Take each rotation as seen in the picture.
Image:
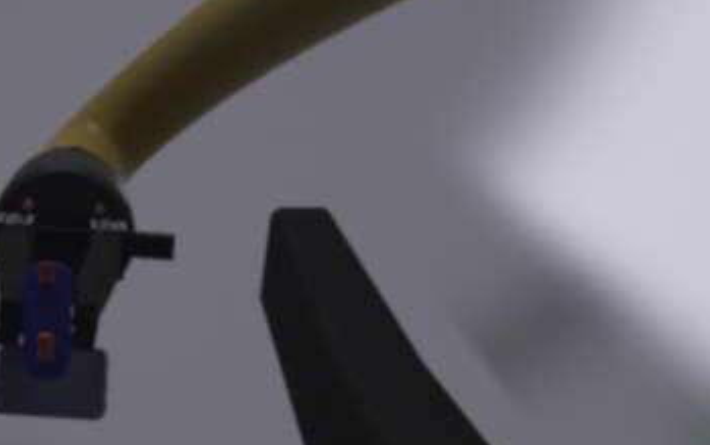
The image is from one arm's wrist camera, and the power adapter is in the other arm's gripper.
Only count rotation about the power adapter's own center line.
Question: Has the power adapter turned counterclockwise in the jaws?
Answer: Yes
